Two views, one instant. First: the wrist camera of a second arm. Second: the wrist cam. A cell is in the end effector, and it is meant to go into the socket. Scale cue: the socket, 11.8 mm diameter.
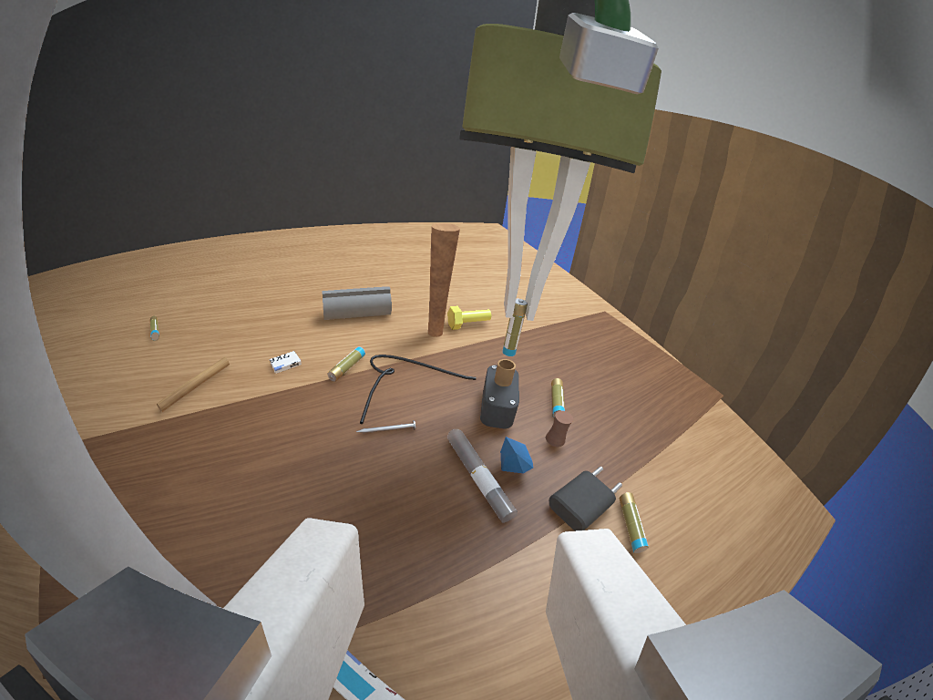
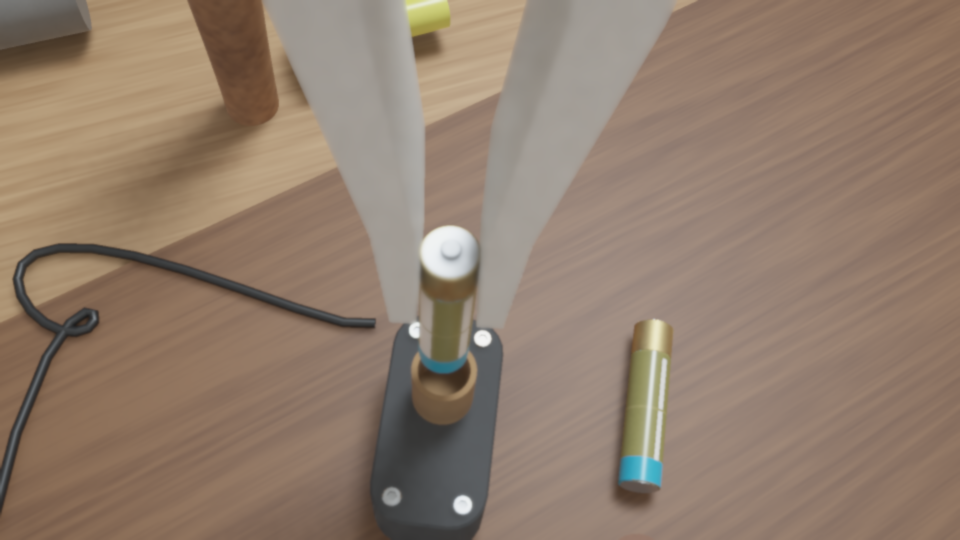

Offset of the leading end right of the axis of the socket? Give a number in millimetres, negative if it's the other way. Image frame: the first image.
-0.4
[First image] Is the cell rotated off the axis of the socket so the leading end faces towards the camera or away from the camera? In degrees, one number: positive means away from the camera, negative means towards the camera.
0
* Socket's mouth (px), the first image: (506, 364)
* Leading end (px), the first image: (508, 352)
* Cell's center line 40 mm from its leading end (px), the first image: (519, 306)
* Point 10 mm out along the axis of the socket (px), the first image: (509, 354)
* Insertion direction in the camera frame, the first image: [-0.12, 0.83, 0.55]
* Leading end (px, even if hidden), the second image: (443, 350)
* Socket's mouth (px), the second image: (444, 370)
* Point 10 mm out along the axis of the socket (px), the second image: (445, 353)
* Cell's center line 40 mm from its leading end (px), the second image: (450, 262)
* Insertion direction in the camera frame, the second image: [-0.05, 0.45, 0.89]
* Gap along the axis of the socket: 11.0 mm
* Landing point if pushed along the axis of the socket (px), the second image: (442, 369)
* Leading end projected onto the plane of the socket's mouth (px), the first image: (506, 364)
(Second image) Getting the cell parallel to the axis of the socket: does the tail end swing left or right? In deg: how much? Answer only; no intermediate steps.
0 degrees
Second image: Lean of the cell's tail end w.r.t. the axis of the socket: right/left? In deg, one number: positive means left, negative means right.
0
